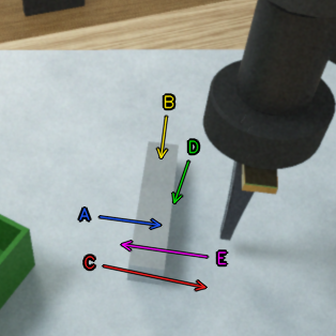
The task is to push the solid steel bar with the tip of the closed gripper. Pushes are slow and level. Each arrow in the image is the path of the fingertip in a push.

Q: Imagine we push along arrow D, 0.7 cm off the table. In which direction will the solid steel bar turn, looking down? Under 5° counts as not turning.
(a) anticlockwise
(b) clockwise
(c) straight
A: c
